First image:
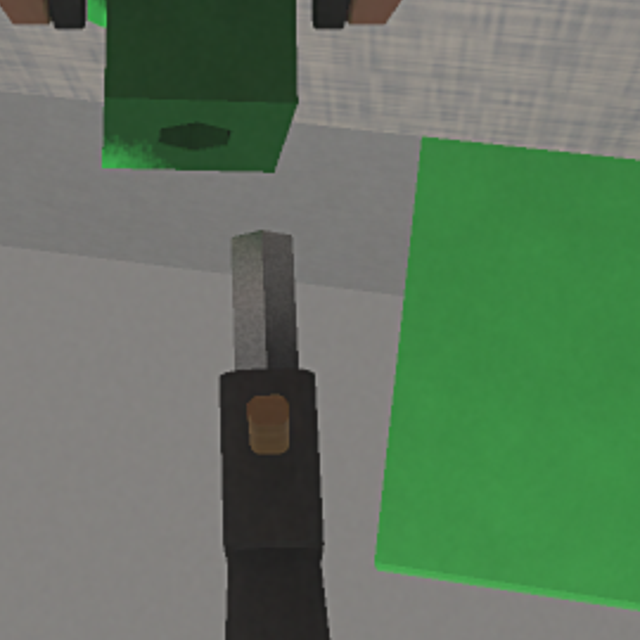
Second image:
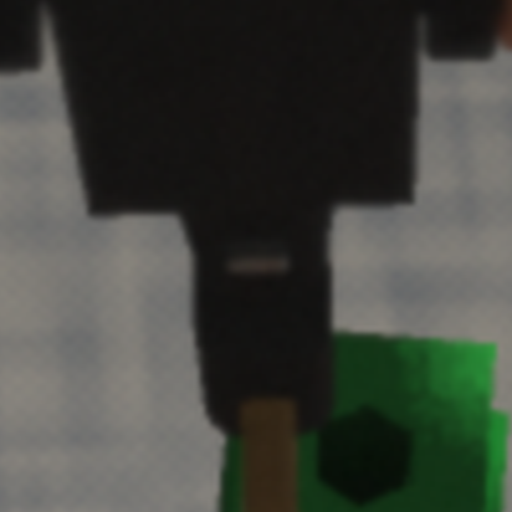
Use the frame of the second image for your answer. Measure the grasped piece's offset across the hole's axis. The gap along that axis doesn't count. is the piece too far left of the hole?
yes

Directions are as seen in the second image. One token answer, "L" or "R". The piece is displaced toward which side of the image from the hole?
L

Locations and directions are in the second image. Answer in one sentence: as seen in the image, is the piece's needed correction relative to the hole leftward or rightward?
Its needed correction is rightward.

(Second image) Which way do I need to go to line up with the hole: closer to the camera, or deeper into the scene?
Closer to the camera.

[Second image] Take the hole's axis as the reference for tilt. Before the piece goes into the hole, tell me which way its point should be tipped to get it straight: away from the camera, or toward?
Toward

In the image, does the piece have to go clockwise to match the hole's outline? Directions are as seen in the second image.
Yes.

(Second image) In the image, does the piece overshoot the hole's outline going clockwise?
No.

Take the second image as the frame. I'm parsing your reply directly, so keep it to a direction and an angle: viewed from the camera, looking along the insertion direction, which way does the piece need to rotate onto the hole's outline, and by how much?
clockwise 6.9°
